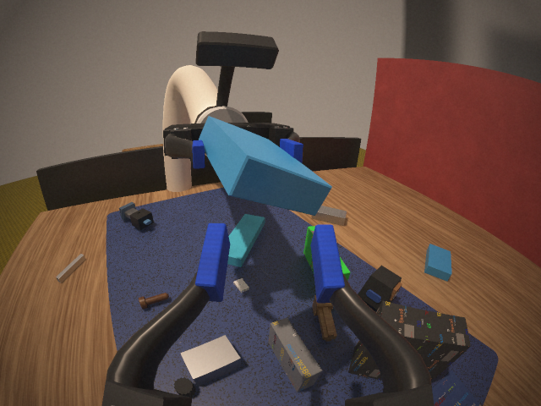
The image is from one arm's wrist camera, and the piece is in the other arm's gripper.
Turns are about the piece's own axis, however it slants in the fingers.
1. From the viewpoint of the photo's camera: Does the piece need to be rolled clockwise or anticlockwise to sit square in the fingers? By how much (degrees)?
23 degrees anticlockwise
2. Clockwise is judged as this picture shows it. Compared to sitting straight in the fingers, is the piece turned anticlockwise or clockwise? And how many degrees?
23 degrees clockwise
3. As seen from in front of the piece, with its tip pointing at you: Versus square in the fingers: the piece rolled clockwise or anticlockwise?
clockwise
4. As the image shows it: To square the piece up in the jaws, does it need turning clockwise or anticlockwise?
anticlockwise
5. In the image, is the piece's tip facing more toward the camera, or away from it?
toward
